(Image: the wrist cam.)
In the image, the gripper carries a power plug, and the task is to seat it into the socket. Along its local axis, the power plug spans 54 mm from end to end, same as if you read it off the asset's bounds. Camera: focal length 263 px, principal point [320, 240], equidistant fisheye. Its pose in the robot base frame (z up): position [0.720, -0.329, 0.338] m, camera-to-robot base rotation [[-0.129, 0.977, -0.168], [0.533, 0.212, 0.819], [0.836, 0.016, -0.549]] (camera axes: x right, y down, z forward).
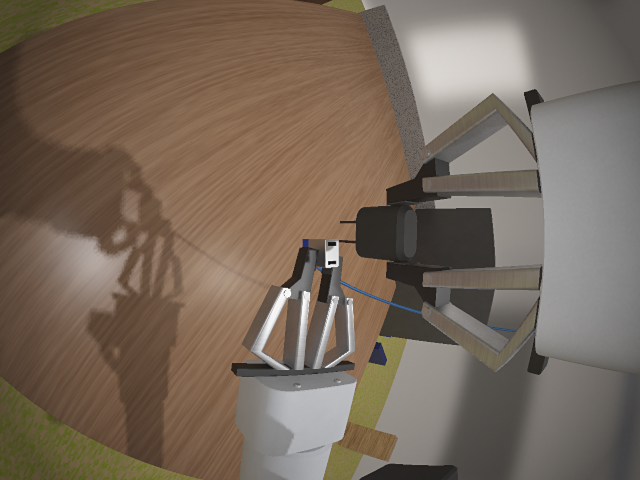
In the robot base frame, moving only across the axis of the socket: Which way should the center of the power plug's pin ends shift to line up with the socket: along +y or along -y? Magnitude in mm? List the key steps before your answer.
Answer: Move down in the image ≈ 14.6 mm, along [0.98, 0.20, 0.01]
Move farther from the camera ≈ -4.8 mm, along [-0.19, 0.93, 0.33]
y: 14.6 × 0.2 + -4.8 × 0.93 = -1.5 mm
Answer: -y, 1.5 mm
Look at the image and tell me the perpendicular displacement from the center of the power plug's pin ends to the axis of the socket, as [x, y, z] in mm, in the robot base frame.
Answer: [15.3, -1.6, -1.5]
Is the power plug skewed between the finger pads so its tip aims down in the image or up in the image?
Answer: up
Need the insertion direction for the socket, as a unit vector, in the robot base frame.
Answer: [-0.06, 0.32, -0.94]
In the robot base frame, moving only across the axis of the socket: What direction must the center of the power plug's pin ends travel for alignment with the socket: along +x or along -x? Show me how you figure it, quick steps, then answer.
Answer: Move down in the image ≈ 14.6 mm, along [0.98, 0.20, 0.01]
Move farther from the camera ≈ -4.8 mm, along [-0.19, 0.93, 0.33]
x: 14.6 × 0.98 + -4.8 × -0.19 = 15.2 mm
Answer: +x
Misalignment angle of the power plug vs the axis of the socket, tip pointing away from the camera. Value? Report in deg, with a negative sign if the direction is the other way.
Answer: 0
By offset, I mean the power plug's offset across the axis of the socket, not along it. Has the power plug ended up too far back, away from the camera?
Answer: Yes
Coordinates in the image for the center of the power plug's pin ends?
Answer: [342, 231]
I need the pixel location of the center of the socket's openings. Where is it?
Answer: [332, 253]
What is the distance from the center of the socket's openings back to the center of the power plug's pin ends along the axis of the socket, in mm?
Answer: 4.6 mm
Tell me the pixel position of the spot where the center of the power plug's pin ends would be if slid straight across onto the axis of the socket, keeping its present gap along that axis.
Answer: [336, 253]
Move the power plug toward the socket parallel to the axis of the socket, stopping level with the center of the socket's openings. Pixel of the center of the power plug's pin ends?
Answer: [338, 231]
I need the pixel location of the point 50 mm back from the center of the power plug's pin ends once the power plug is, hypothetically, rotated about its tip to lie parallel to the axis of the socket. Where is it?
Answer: [404, 230]
